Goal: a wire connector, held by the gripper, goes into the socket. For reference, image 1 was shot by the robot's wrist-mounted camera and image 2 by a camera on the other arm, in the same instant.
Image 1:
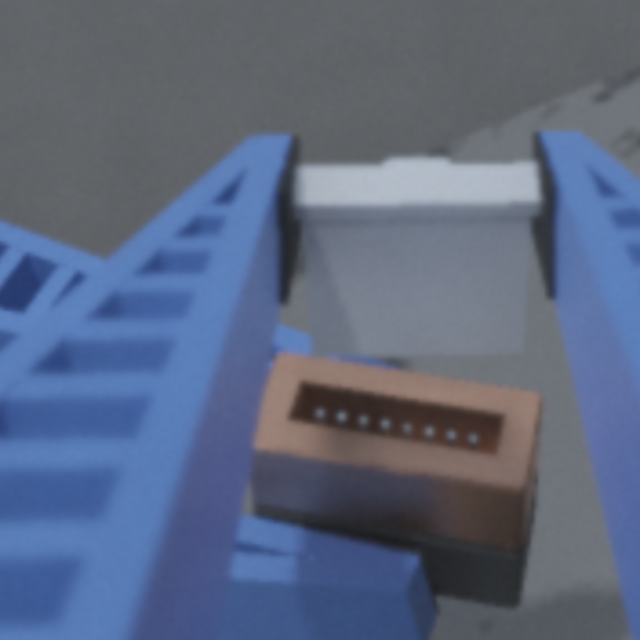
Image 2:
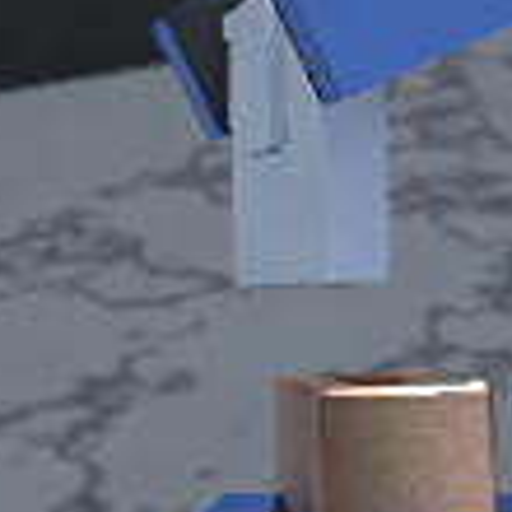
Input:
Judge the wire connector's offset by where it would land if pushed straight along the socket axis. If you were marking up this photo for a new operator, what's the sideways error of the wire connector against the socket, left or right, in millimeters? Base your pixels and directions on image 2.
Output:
Left, 5.0 mm

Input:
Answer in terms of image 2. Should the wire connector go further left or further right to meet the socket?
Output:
right

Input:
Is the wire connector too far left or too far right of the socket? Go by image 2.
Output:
left

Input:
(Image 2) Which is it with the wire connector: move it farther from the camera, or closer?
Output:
Move it closer to the camera, 0.7 mm.

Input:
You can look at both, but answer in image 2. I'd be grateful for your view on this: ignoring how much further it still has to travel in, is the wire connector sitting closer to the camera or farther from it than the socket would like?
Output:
farther

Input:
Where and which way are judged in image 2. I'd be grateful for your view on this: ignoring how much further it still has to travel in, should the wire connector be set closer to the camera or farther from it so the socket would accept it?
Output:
closer
